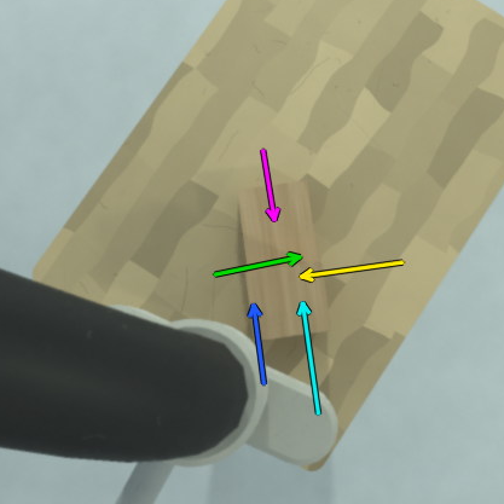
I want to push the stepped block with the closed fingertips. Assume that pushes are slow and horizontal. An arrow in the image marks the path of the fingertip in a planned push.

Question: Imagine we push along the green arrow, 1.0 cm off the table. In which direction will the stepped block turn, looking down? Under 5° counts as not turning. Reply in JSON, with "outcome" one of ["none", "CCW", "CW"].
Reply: {"outcome": "CW"}
